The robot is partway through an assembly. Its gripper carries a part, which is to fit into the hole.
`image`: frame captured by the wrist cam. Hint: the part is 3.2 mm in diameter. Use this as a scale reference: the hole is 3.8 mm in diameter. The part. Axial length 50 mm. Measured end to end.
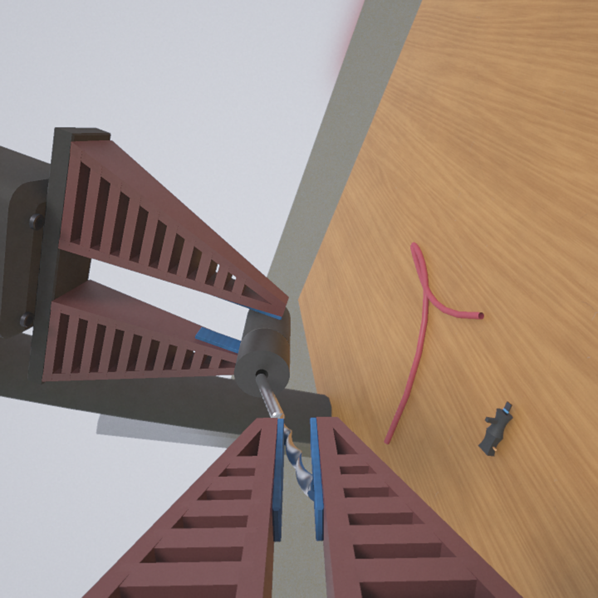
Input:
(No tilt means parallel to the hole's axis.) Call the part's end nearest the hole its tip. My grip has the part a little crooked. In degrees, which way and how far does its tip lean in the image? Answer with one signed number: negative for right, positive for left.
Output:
14°
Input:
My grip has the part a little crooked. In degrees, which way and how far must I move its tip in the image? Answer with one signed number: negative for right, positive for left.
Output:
-14°
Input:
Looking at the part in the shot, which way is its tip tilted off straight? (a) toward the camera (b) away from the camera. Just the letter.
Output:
b
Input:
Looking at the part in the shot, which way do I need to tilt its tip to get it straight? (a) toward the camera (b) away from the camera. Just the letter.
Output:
a
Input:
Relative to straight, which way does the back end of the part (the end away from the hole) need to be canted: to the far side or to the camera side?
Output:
Far side
